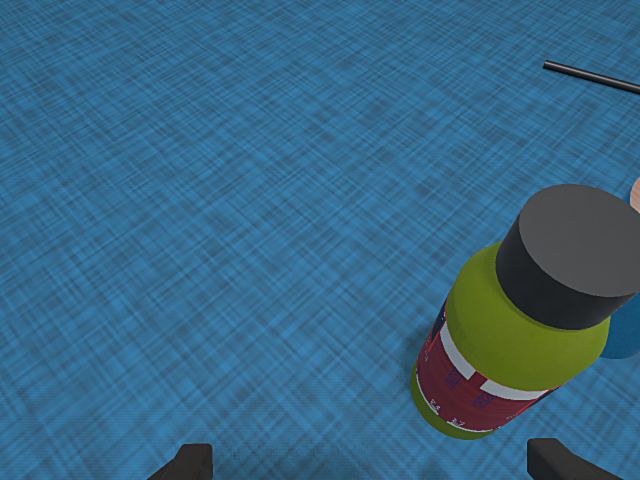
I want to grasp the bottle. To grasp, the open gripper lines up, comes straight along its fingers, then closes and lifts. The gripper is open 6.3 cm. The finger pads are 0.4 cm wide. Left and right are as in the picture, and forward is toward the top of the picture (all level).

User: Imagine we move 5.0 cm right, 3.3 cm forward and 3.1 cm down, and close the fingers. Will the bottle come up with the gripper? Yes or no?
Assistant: Yes

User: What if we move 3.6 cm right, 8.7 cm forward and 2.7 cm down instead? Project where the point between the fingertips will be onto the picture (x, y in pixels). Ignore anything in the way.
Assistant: [452, 199]
